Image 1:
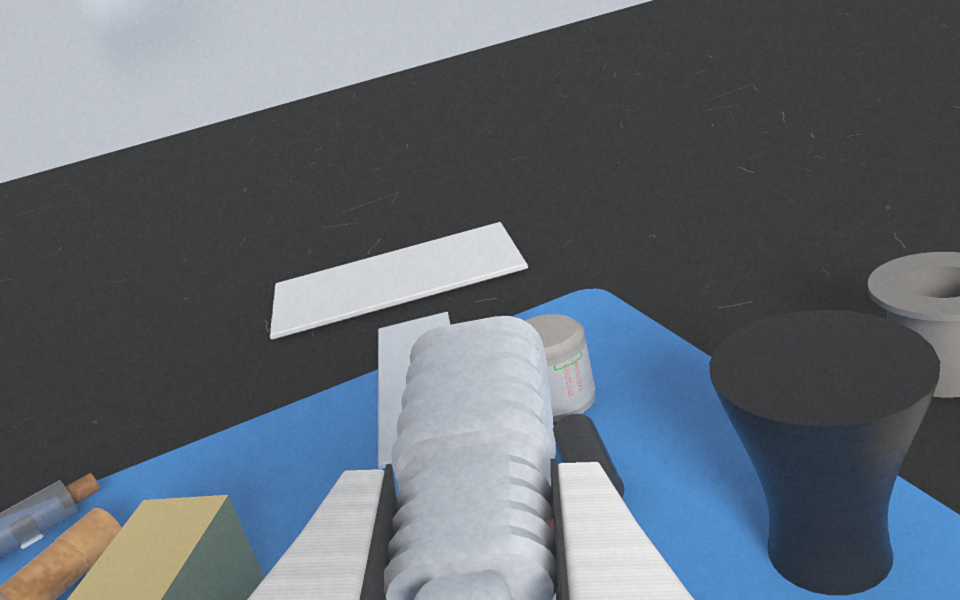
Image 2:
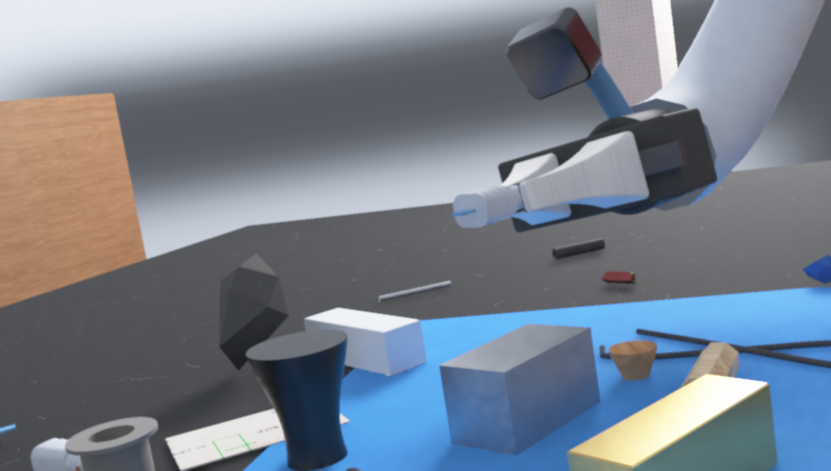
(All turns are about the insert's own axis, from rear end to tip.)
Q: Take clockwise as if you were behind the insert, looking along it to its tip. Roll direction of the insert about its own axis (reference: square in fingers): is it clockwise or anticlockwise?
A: Anticlockwise
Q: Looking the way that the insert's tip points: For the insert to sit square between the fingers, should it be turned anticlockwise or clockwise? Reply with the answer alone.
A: Clockwise
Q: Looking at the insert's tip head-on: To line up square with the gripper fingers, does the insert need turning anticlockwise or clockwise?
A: Anticlockwise
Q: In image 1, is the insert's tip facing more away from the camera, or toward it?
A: Away
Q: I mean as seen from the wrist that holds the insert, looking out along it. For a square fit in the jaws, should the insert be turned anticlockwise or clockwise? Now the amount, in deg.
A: Clockwise, 9 degrees
